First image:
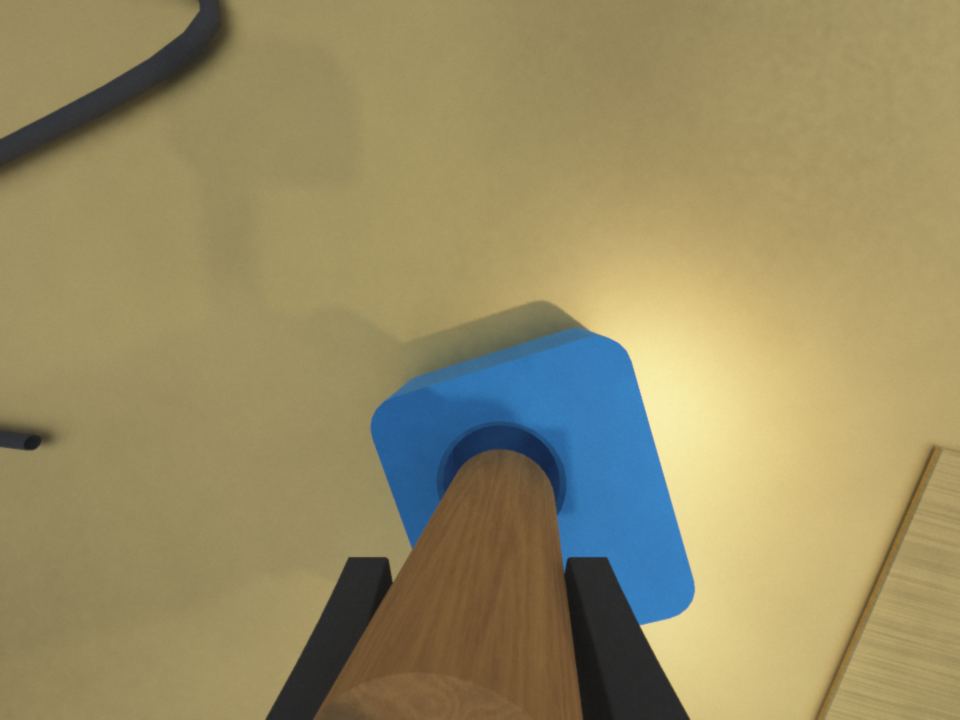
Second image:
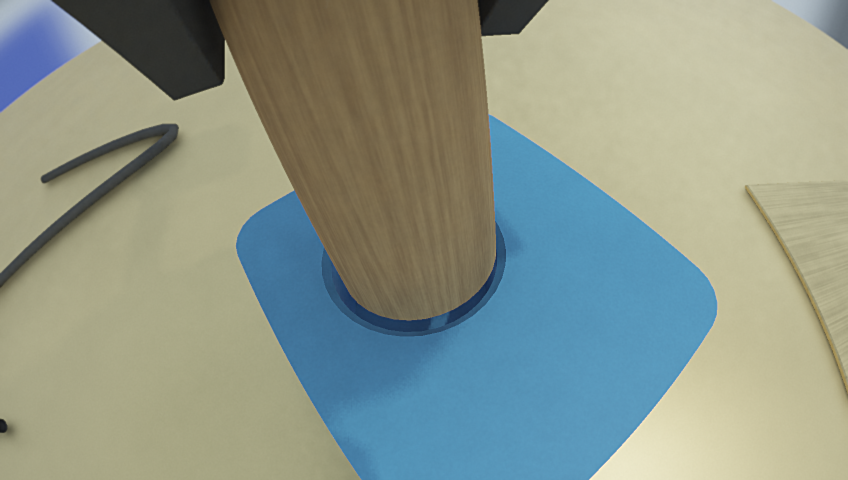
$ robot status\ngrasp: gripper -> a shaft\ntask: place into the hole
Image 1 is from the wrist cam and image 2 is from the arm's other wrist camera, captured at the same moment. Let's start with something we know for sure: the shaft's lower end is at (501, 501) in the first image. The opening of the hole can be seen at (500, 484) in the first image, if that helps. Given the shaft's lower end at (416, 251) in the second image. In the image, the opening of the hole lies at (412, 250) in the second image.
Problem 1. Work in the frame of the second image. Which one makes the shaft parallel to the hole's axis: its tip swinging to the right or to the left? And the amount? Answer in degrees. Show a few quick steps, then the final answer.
Tip at (416, 251)
30 mm back along its center line: (378, 114)
If it were straight, that would be at (397, 120)
The difference has a component of 18.2 px to the left
At about 7.27 px/mm, that's 18.2 / 7.27 = 2.5 mm
Its tail end leans asin(2.5 / 30) = 5° that way, so its tip points to the right
Answer: 5° left
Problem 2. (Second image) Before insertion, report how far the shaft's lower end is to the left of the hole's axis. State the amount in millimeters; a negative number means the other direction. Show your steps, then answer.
Tip at (416, 251), hole at (412, 250)
Gap along the axis ≈ 3.8 mm
Pushed straight in, it lands at (418, 262)
Its miss has a component of 4.3 px to the right
Scale that way ≈ 4.94 px/mm
Offset = 4.3 / 4.94 = 0.9 mm
Answer: -0.9
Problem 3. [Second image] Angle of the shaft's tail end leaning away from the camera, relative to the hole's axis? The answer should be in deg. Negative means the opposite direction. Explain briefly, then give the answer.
Tip at (416, 251)
30 mm back along its center line: (378, 114)
If it were straight, that would be at (397, 120)
The difference has a component of 9.3 px further from the camera
At about 3.91 px/mm, that's 9.3 / 3.91 = 2.4 mm
Its tail end leans asin(2.4 / 30) = 5° that way, so its tip points nearer to the camera
Answer: 5
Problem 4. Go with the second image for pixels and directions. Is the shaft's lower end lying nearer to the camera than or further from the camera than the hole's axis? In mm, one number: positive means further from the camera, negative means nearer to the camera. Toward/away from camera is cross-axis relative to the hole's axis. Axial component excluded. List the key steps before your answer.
The second image: tip at (416, 251), hole at (412, 250)
The first image: tip at (501, 501), hole at (500, 484)
Let g be the gap along the axis, d the offset away from the second image's camera, and s the offset to the right in the second image
s ≈ 0.9 mm
In the second image it looks -0.4 mm out along the axis: 0.6 g + 0.8 d - 0.01 s = -0.4
In the first image it looks 4.7 mm out along the axis: 0.42 g - 0.9 d + 0.15 s = 4.7
Solving: g = 3.8 mm, d = -3.3 mm
Answer: -3.3
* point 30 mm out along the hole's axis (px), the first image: (499, 542)
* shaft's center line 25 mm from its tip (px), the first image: (492, 543)
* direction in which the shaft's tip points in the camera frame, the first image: [0.13, -0.04, 0.99]
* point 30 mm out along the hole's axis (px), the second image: (392, 129)
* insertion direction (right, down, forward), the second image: [0.07, 0.61, 0.79]
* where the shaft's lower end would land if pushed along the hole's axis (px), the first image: (501, 495)
